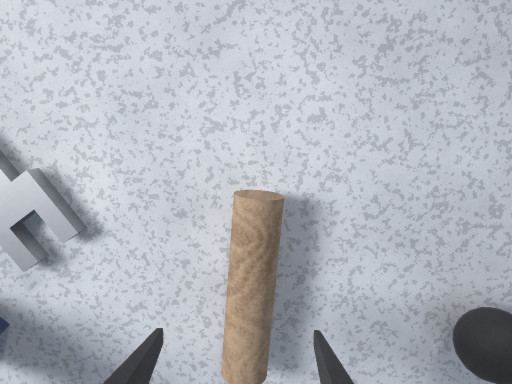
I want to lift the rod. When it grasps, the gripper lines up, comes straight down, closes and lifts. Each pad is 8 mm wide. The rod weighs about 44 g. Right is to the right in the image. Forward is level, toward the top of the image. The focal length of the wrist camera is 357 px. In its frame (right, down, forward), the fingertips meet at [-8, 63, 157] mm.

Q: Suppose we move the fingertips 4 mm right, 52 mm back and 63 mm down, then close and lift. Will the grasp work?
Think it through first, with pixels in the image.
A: Open fingertips: [201, 351] and [304, 353]
Their height above the table: 7 mm
Way in: clear.
The fingers overlap it by 22 mm from their tips.
Width at the pads: 28 mm
Once gripped, the pads press on it head-on.
Weight: about 44 g
Center of mass: [251, 287], 48 mm horizontally from the middle of where it's gripped
The pads can hold that.
Answer: Yes.
